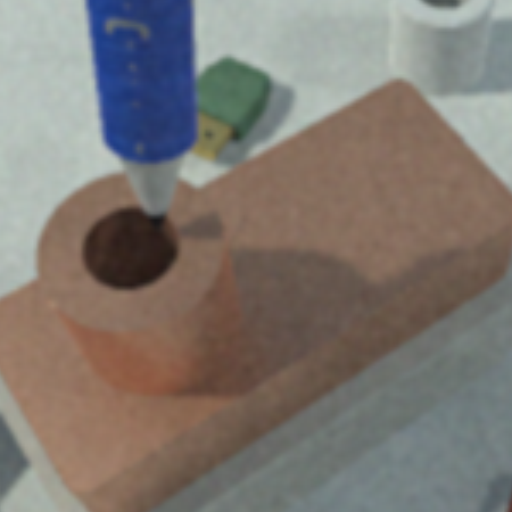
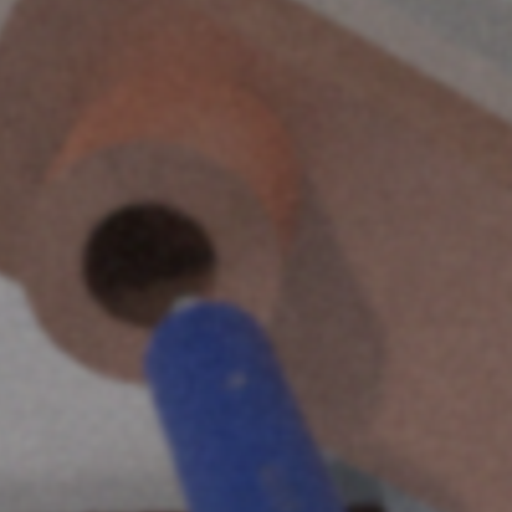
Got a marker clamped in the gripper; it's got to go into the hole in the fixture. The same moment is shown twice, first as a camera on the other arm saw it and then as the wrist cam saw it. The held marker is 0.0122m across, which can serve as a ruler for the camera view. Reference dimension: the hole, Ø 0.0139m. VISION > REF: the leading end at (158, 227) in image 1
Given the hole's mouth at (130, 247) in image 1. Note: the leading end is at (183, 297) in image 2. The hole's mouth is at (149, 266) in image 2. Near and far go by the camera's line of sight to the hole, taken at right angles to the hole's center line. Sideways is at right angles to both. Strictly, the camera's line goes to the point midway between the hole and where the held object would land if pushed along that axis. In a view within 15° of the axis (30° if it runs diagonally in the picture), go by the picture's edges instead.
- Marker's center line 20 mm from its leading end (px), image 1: (149, 116)
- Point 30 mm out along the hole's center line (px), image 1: (78, 117)
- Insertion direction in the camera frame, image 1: [-0.02, 0.47, 0.88]
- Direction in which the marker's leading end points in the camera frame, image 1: [-0.11, 0.67, 0.73]
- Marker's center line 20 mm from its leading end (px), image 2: (212, 372)
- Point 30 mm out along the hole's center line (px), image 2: (102, 387)
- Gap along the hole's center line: 1.8 mm
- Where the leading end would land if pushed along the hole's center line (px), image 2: (185, 291)
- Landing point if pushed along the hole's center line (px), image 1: (160, 234)
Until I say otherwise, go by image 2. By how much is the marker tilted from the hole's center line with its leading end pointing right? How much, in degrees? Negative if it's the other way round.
-14
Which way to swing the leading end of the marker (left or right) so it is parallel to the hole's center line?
Right
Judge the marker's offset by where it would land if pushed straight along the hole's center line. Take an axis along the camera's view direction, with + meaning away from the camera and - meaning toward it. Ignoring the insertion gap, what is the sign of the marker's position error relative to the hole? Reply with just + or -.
+
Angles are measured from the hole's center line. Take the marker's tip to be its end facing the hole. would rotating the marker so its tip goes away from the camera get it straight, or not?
no
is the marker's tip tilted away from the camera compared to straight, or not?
yes
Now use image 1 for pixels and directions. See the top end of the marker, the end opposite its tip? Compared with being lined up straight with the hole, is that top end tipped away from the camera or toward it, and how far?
Away from the camera, 11 degrees.
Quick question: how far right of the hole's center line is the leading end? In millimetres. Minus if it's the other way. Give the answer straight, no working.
+4.5
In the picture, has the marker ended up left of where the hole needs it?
No
